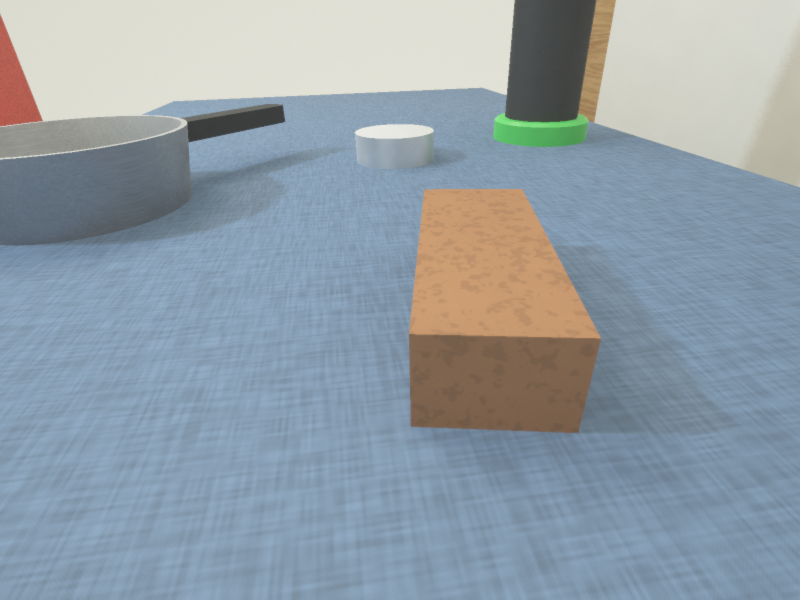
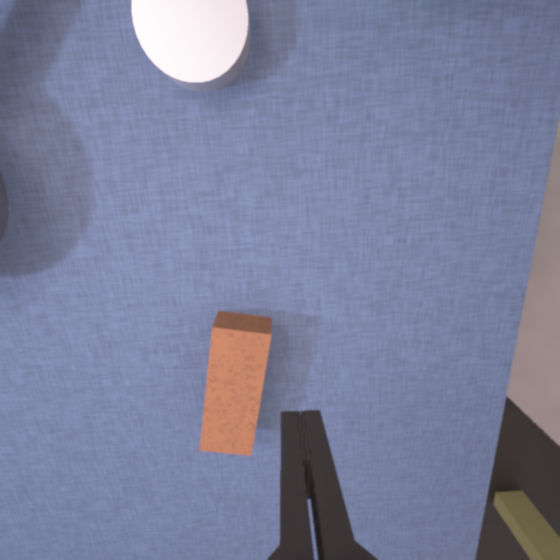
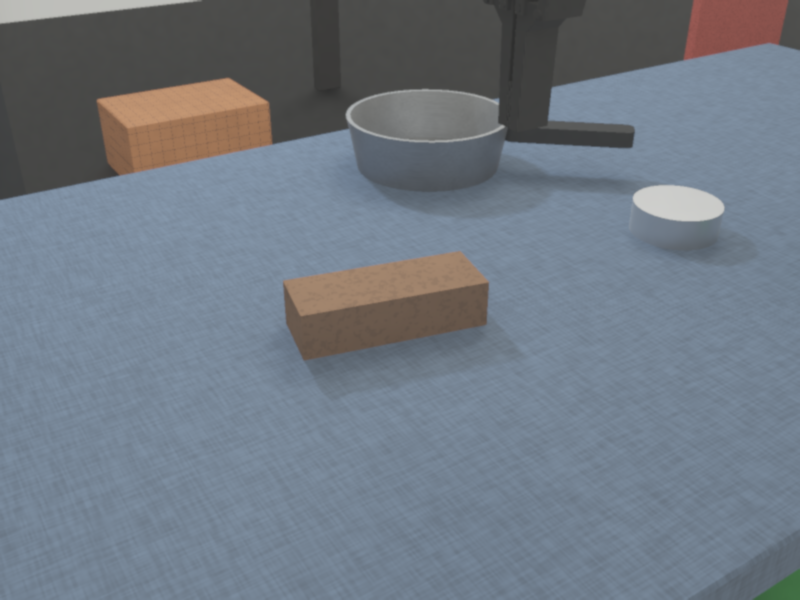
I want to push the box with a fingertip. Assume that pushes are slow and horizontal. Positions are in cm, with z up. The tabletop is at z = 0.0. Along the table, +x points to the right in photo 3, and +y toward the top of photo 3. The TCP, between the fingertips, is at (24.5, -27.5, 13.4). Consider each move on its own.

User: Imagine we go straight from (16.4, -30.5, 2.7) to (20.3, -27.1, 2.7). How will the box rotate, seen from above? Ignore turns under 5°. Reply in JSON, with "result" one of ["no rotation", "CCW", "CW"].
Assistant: {"result": "CCW"}

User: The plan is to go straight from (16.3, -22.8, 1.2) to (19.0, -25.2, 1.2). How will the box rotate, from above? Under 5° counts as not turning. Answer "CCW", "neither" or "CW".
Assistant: CW

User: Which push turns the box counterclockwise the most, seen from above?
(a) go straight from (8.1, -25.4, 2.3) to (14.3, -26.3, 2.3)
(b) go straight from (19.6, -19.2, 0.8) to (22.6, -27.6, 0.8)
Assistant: (a)

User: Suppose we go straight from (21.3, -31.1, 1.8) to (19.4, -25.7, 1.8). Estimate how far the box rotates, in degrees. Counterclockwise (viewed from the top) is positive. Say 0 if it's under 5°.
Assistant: 26

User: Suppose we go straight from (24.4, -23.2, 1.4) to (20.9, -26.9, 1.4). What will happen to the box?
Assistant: It slides, and turns clockwise by about 10° (seen from above).

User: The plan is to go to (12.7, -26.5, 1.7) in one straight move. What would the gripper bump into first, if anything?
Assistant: The box
